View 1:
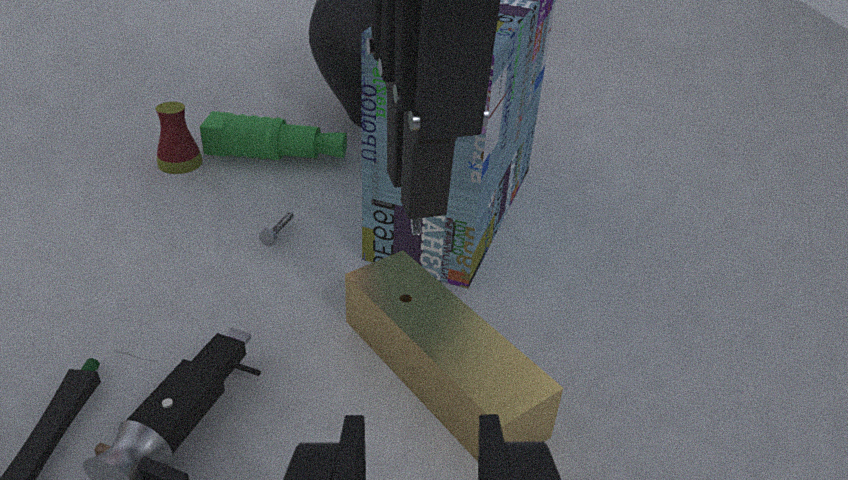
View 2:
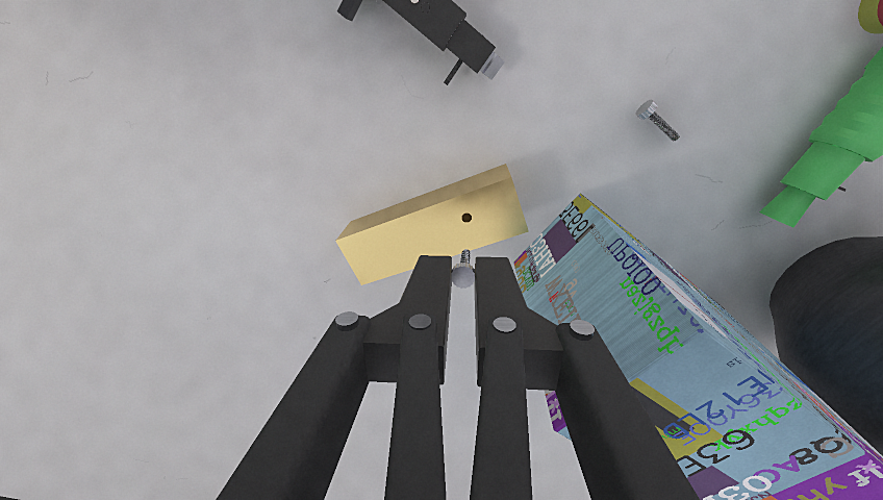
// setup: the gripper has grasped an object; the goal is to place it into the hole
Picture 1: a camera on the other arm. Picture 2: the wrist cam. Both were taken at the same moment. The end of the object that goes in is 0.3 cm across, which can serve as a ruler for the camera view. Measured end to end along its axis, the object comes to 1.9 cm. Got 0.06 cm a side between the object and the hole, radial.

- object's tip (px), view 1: (416, 232)
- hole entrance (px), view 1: (405, 298)
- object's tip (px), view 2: (466, 252)
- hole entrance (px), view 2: (466, 217)
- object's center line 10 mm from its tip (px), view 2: (464, 264)
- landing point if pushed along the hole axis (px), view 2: (466, 223)
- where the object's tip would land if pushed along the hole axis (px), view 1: (413, 297)
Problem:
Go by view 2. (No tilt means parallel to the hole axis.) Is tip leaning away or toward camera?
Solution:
away
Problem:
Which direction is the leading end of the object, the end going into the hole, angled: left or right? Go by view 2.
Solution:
right
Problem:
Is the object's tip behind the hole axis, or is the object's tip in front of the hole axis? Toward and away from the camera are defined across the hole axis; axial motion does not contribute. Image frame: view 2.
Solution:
behind
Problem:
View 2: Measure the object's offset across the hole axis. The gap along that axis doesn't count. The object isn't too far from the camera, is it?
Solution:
Yes, it is.
